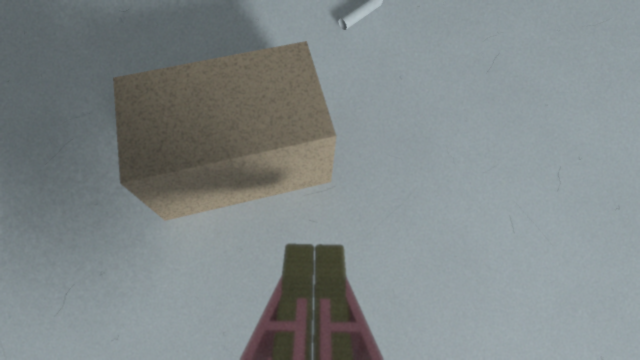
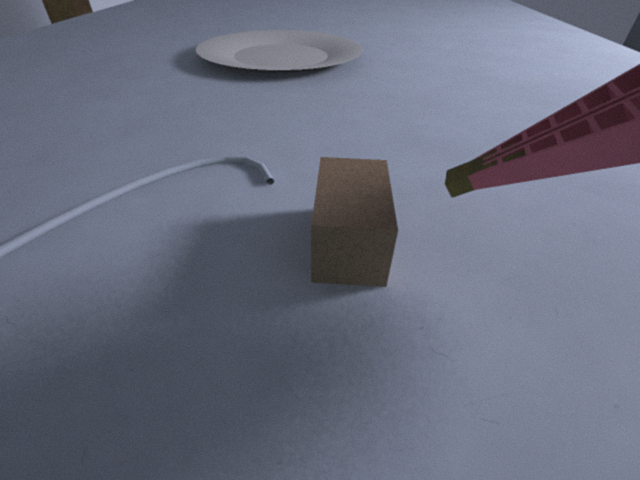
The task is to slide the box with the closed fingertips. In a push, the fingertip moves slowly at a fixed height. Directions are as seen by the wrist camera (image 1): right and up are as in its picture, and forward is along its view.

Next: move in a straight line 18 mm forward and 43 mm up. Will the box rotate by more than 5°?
Yes.

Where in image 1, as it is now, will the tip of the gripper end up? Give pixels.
[316, 119]

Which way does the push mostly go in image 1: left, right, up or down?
up
